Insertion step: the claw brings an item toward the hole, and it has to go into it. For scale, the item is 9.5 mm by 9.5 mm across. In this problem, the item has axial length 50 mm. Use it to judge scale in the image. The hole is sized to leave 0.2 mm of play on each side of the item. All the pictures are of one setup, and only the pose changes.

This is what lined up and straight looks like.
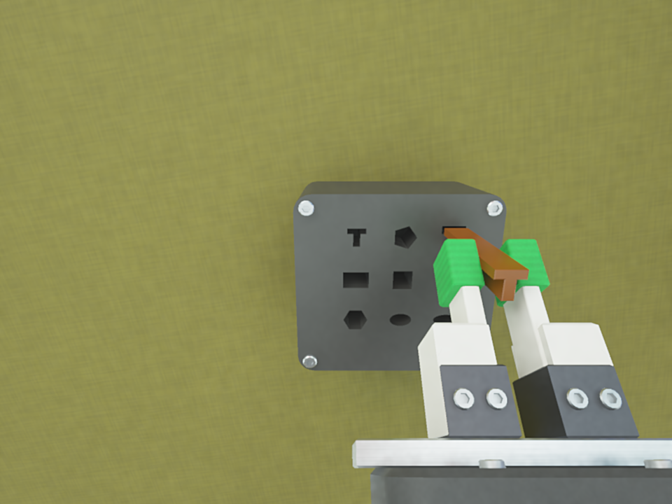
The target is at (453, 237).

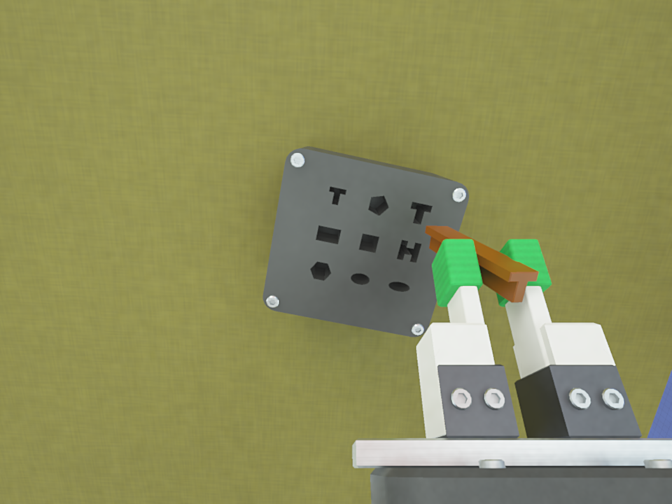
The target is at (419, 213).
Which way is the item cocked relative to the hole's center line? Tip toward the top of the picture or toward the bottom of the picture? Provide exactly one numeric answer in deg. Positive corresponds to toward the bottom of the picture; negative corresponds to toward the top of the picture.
-2
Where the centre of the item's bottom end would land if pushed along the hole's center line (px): (419, 222)

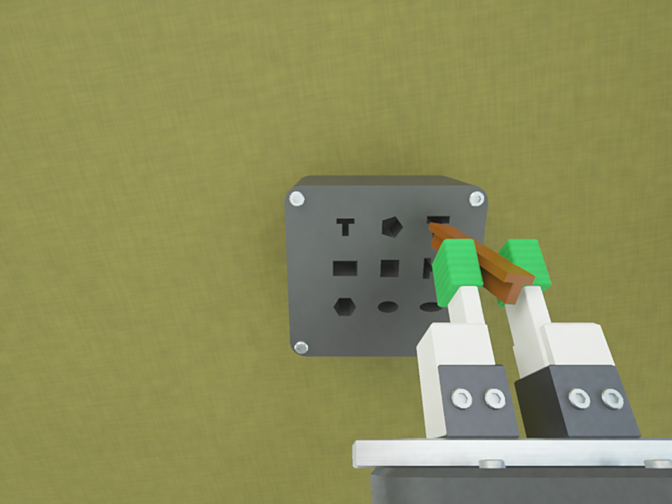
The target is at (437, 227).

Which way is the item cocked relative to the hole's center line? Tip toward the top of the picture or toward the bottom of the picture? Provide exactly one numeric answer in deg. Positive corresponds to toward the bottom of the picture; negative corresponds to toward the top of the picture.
-4
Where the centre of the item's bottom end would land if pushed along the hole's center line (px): (430, 228)

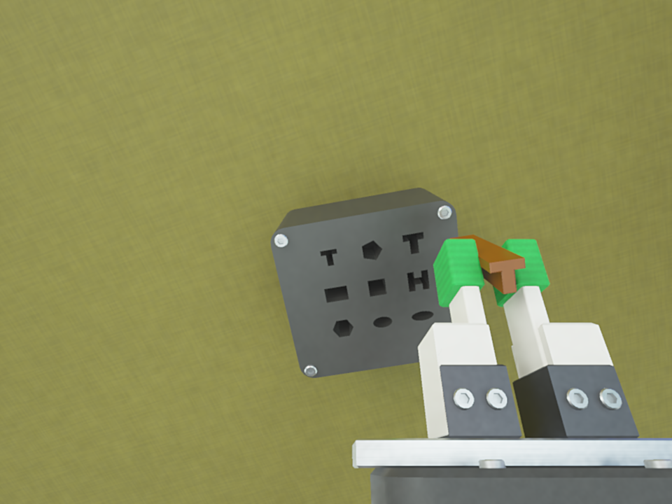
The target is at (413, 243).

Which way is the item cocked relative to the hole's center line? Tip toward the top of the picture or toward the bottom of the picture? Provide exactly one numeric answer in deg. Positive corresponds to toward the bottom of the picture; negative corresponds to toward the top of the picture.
7
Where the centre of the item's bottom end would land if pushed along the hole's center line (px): (447, 234)

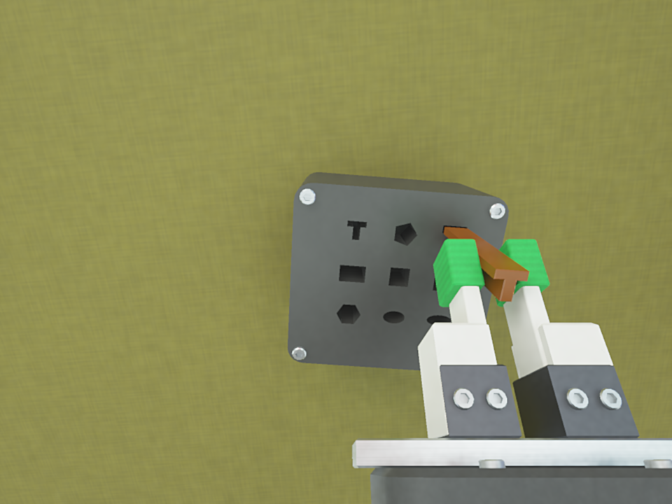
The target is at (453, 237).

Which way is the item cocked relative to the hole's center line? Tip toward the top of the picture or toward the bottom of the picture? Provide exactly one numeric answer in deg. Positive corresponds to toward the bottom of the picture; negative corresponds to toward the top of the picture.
0
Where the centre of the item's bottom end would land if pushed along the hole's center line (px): (453, 238)

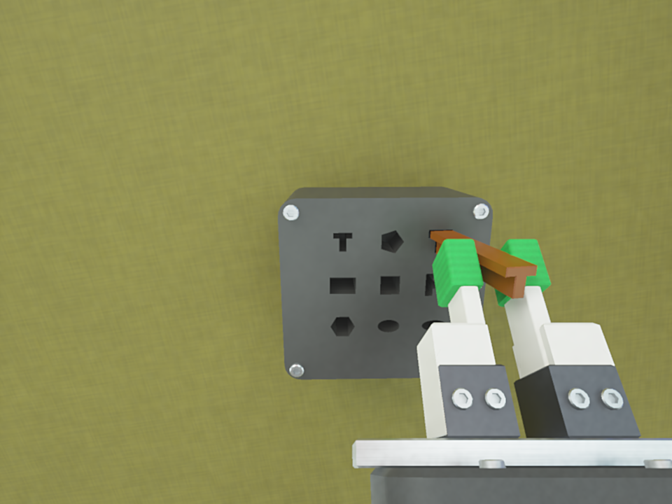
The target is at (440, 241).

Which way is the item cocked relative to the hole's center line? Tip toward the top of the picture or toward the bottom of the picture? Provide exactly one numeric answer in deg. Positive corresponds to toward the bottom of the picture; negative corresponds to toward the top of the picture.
0
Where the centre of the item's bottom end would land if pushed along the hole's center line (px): (439, 241)

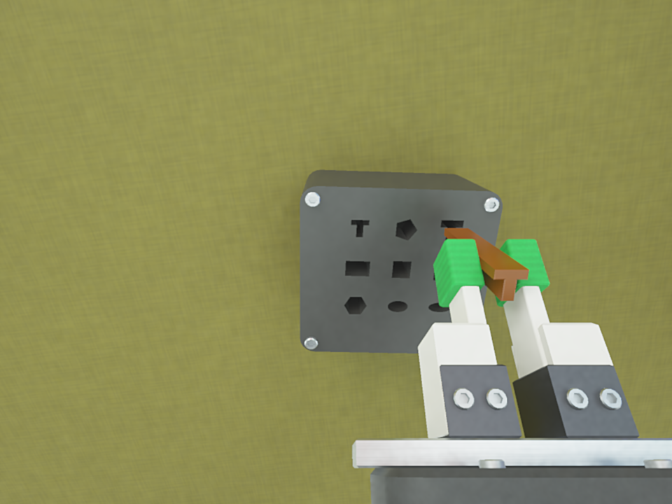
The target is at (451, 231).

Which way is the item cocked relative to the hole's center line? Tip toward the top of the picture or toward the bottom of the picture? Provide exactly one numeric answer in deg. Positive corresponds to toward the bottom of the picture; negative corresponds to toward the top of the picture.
4
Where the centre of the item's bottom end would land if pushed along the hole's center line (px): (446, 230)

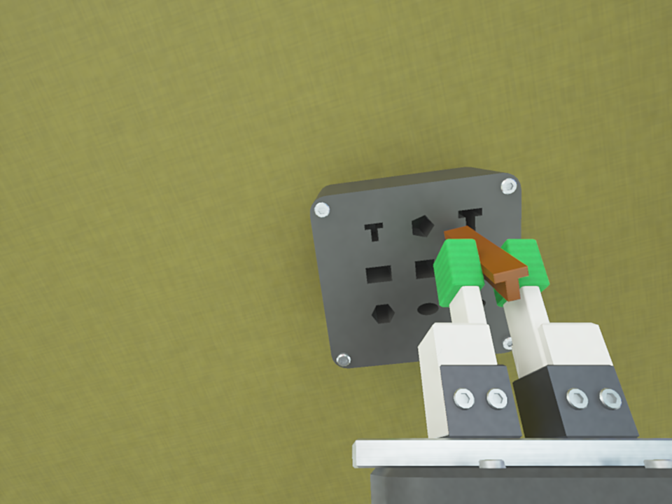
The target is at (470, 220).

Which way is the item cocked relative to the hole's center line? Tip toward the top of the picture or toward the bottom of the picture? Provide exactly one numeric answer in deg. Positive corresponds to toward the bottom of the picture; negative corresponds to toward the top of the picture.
-1
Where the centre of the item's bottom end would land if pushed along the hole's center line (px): (453, 236)
